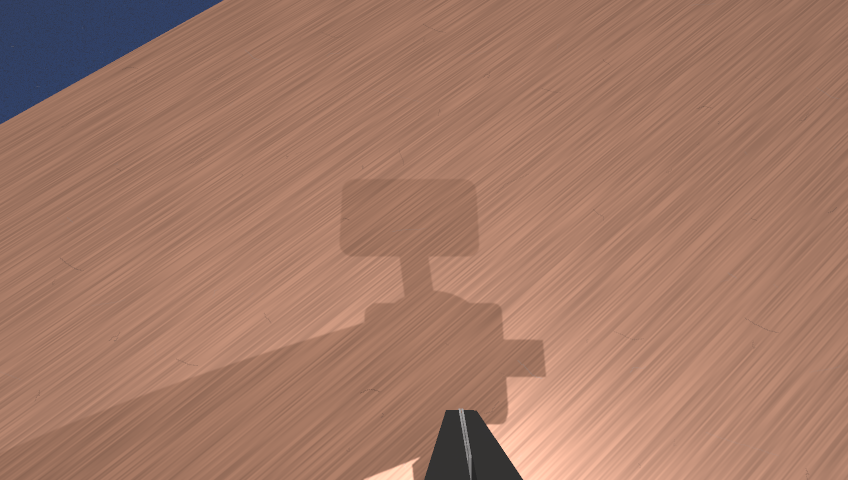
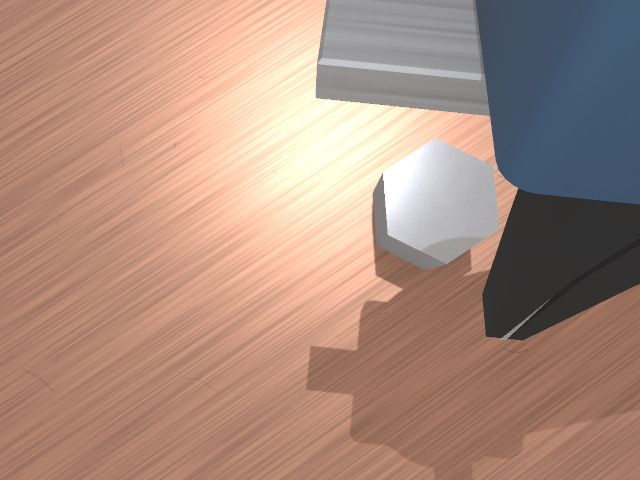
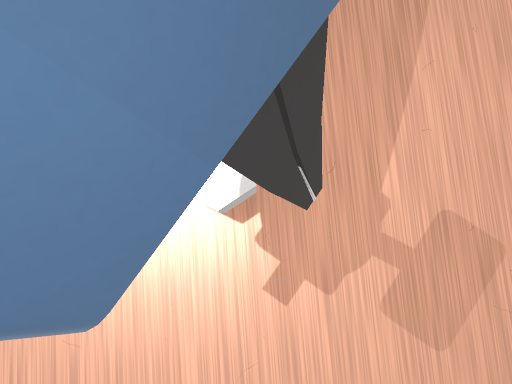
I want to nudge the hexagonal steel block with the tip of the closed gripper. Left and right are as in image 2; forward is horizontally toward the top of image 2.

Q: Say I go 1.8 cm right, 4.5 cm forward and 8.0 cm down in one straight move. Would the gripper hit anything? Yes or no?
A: Yes
